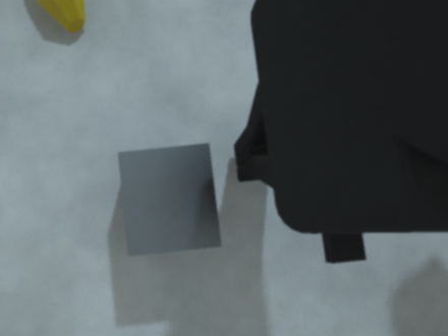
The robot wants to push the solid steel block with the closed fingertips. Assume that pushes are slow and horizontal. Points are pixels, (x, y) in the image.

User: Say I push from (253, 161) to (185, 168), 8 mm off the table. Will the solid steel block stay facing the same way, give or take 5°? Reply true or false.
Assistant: false
